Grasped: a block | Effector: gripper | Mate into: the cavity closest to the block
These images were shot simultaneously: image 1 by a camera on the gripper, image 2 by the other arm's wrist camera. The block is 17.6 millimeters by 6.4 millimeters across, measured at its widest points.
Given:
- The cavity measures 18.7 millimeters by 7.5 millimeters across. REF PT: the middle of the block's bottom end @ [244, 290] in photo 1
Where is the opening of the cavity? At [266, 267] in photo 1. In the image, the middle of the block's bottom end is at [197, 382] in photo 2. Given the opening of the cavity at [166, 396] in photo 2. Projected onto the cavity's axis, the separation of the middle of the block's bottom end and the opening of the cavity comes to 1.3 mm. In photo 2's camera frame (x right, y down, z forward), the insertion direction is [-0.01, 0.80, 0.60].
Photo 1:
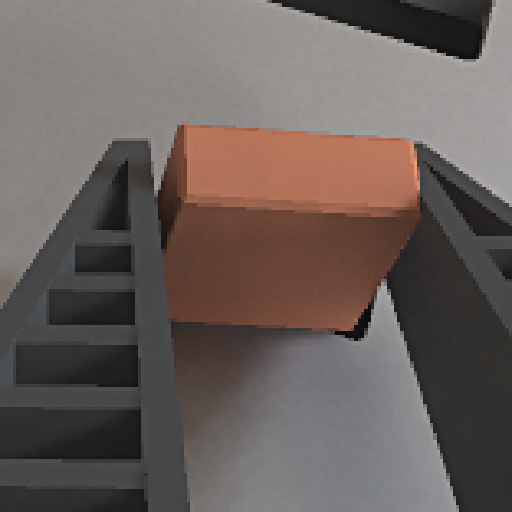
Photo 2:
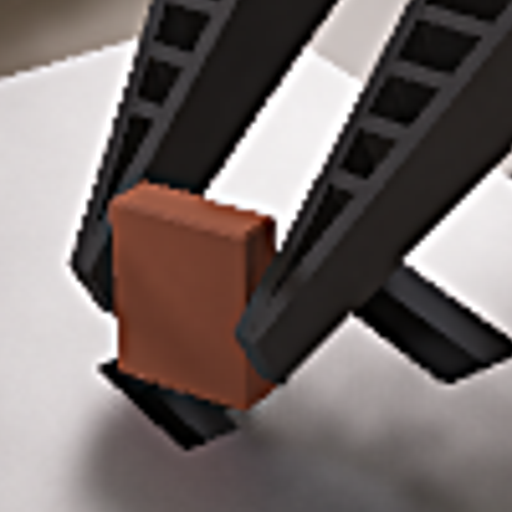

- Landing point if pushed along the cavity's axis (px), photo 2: [197, 391]
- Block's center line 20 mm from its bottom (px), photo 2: [192, 218]
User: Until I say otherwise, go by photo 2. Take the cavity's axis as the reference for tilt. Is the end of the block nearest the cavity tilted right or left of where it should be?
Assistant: right
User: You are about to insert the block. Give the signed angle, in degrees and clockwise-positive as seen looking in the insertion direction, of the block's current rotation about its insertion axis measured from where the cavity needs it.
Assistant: -21°
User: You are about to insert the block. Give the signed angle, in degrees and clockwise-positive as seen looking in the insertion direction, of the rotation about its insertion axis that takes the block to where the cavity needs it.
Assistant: +21°
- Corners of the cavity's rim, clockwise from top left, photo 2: [93, 366], [148, 345], [241, 428], [185, 452]
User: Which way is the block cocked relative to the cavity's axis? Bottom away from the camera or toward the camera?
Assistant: Toward
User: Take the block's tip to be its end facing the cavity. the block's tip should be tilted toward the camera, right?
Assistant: no
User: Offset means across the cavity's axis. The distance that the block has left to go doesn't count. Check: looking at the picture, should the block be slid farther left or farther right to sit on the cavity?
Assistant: Farther left
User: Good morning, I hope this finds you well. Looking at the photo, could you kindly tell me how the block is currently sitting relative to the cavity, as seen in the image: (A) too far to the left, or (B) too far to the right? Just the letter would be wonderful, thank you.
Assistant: B
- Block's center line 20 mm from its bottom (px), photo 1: [296, 176]
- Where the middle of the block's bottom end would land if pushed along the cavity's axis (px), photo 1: [242, 297]
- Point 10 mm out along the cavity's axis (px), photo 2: [166, 323]
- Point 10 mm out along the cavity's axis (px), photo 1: [278, 204]
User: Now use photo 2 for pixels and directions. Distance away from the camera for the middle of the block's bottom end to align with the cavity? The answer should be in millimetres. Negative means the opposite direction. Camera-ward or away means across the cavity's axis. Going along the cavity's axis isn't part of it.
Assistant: -1.1
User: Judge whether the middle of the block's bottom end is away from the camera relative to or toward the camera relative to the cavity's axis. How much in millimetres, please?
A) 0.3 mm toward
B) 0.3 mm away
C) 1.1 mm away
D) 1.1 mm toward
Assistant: C
